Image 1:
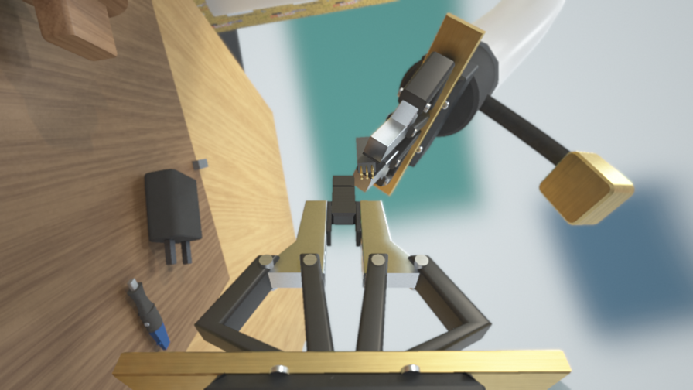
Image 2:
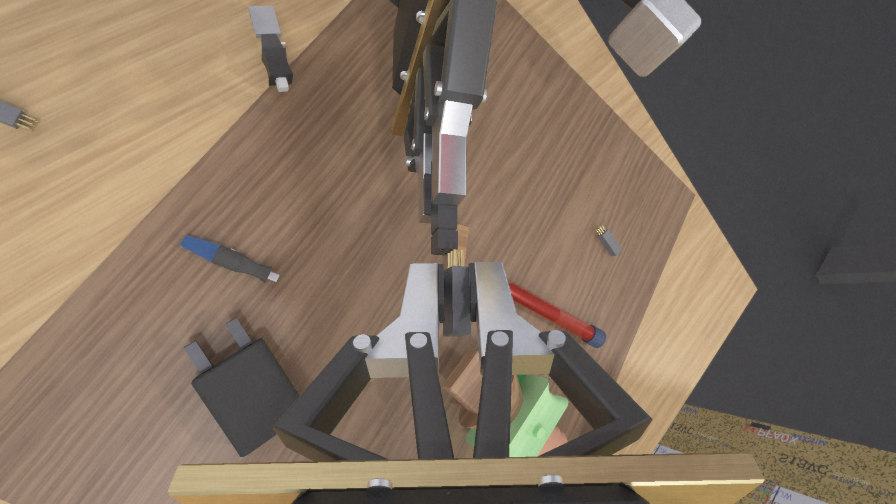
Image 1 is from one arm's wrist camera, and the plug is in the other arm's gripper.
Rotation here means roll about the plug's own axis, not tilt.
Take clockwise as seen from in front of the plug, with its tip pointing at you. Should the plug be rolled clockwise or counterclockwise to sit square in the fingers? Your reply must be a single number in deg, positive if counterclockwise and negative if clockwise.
-23
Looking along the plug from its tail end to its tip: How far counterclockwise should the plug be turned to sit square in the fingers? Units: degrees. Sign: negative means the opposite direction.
23
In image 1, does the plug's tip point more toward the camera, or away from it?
Toward
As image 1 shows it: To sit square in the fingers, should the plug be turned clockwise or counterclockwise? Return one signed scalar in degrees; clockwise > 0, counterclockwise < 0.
23
